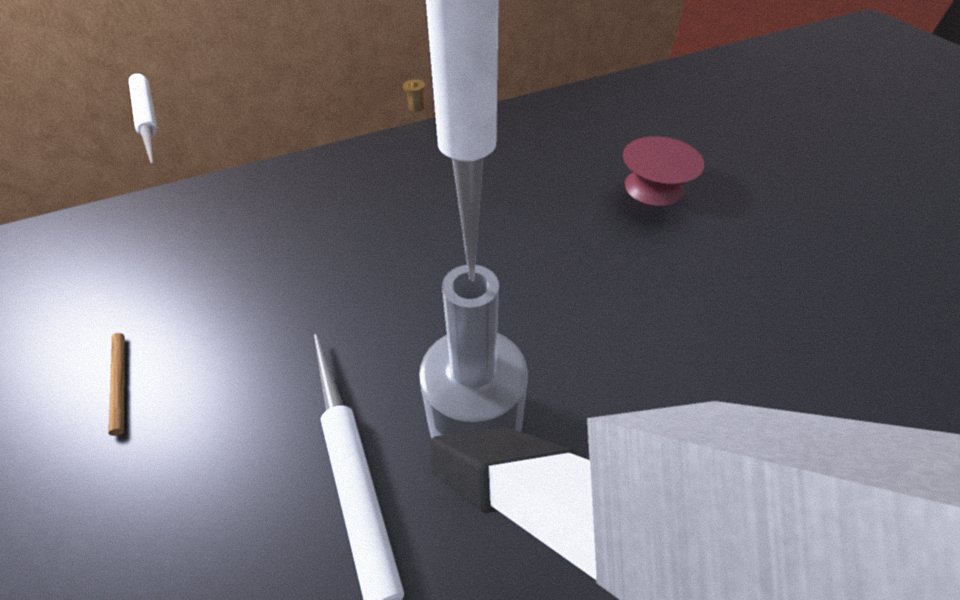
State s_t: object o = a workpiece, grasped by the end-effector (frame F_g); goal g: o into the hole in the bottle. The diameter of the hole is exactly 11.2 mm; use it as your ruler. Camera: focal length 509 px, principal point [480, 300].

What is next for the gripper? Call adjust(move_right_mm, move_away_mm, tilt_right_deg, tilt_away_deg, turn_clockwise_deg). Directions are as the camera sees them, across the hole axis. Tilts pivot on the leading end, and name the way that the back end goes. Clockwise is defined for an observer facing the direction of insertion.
adjust(-0.5, 0.5, 0, 0, 0)

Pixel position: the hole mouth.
[470, 285]

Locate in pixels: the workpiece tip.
[471, 279]

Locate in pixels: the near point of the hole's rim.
[470, 299]

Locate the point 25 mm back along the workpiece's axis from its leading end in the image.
[469, 216]

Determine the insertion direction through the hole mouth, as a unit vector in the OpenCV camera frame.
[0.01, 0.64, 0.77]

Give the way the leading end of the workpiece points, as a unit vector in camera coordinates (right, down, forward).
[0.01, 0.64, 0.77]

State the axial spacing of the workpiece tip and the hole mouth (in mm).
3.2

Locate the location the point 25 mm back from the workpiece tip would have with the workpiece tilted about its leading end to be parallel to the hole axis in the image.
[469, 216]

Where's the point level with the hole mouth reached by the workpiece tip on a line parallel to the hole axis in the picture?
[472, 286]
